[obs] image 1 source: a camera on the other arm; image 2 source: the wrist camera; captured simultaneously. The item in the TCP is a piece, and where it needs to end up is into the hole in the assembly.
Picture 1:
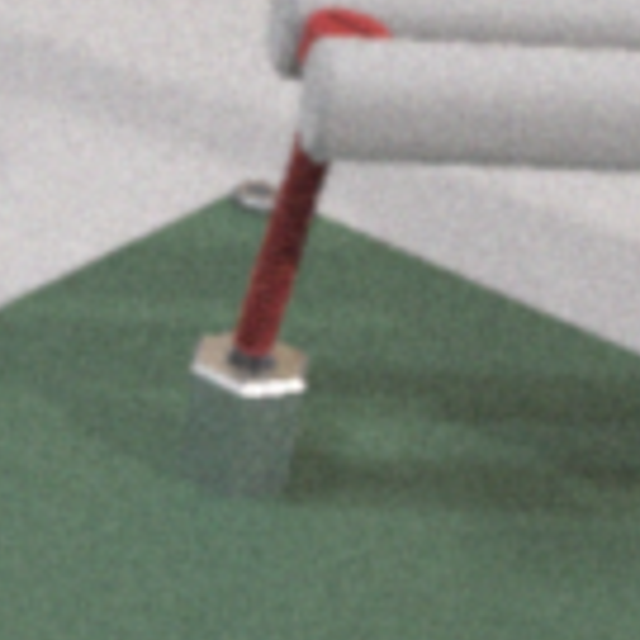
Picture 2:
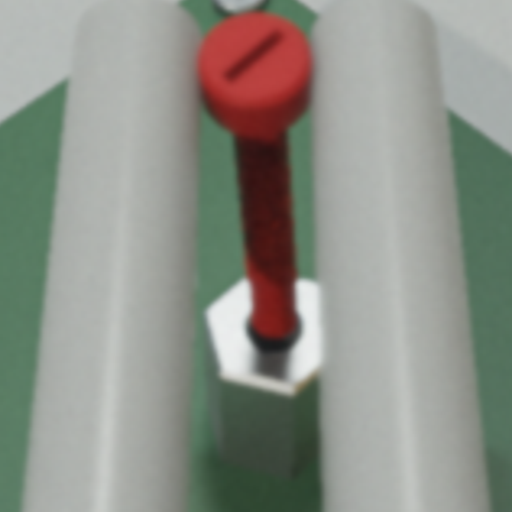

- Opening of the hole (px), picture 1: [250, 359]
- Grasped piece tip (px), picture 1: [252, 345]
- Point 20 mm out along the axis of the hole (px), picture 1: [281, 165]
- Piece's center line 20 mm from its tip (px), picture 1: [310, 158]
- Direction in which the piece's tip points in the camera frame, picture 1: [-0.19, 0.83, 0.52]
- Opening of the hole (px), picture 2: [274, 326]
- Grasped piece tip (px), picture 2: [275, 315]
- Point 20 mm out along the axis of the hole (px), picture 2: [275, 155]
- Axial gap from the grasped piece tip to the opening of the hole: 1.5 mm
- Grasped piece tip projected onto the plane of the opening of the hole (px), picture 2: [275, 326]
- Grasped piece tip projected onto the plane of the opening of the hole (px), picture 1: [250, 359]
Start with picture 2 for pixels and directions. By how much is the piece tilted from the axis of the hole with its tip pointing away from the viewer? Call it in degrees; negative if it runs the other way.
6.7
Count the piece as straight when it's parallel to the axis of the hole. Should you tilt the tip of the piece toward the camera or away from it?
toward
